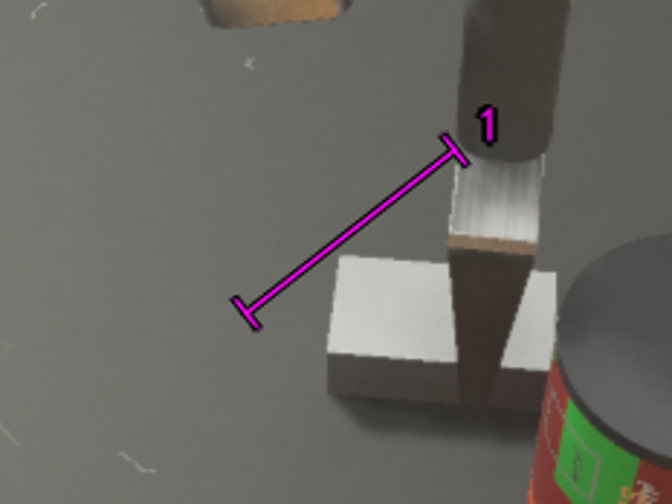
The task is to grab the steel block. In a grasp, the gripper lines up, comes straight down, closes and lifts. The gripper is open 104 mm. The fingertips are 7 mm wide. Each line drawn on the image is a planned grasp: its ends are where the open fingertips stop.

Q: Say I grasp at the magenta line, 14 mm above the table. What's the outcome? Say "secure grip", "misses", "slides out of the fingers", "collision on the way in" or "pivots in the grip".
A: misses
